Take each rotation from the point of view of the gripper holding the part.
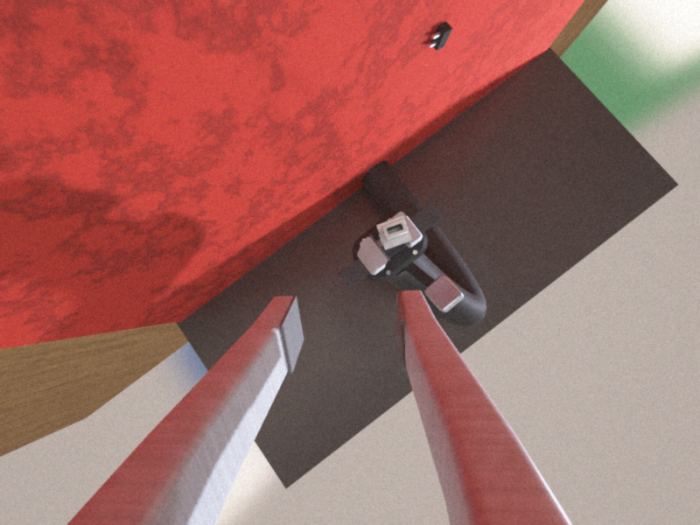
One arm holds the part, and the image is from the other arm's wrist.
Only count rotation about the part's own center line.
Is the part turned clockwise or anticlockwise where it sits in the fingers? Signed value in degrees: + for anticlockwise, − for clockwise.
18.0
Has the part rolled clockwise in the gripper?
No
